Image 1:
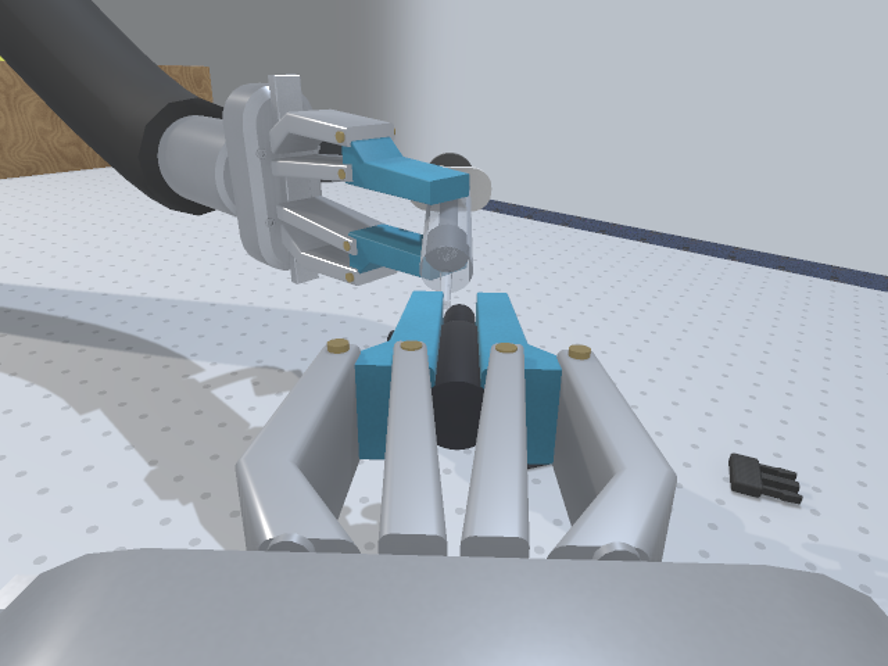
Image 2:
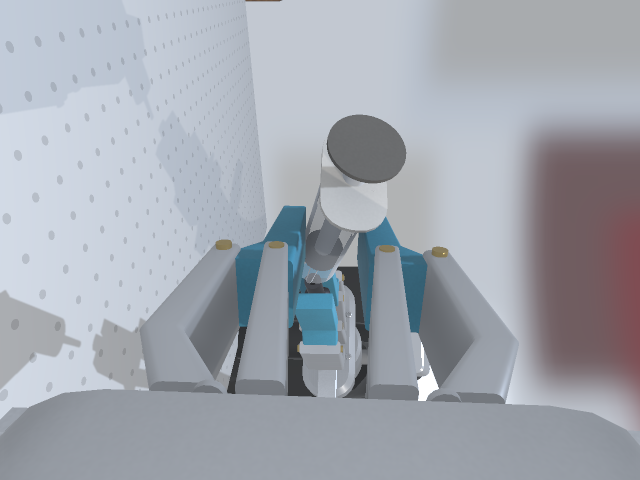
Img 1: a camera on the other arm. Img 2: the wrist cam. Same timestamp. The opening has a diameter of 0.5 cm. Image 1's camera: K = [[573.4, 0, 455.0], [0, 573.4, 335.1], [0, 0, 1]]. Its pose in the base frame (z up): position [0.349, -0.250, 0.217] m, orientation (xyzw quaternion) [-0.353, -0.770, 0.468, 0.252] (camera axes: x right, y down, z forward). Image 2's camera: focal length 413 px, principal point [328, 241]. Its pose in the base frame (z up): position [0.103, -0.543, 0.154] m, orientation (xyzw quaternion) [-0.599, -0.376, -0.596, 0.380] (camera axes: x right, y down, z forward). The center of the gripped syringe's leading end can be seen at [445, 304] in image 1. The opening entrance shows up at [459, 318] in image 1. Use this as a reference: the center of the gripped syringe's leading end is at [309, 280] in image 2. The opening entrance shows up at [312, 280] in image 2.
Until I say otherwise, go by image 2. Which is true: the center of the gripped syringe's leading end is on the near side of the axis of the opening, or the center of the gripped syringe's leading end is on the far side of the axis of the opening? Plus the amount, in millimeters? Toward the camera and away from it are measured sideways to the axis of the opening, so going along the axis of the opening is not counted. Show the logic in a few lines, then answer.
Image 2: leading end at [309, 280], opening at [312, 280]
Image 1: leading end at [445, 304], opening at [459, 318]
Let g be the gap along the axis, d the offset away from image 2's camera, and s the offset to the right in image 2
s ≈ -1.7 mm
In image 2 it looks 0.9 mm out along the axis: 0.39 g + 0.92 d + 0.01 s = 0.9
In image 1 it looks 4.4 mm out along the axis: 0.33 g - 0.32 d + 0.89 s = 4.4
Solving: g = 13.4 mm, d = -4.7 mm
=> Near side, 4.7 mm
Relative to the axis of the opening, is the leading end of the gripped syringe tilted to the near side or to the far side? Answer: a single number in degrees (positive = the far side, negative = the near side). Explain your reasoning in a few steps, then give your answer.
Leading end at [309, 280]
50 mm back along its center line: [327, 238]
If it were straight, that would be at [294, 235]
The difference has a component of 11.0 px to the near side
At about 2.13 px/mm, that's 11.0 / 2.13 = 5.2 mm
Its tail end leans asin(5.2 / 50) = 6° that way, so its leading end points to the far side
=> 6
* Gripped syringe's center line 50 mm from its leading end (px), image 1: [447, 234]
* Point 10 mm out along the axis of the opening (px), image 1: [459, 308]
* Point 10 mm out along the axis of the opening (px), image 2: [310, 274]
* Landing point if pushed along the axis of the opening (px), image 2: [312, 289]
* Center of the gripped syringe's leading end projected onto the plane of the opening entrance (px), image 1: [443, 318]
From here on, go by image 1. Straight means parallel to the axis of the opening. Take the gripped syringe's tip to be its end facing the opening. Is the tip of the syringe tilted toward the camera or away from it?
away
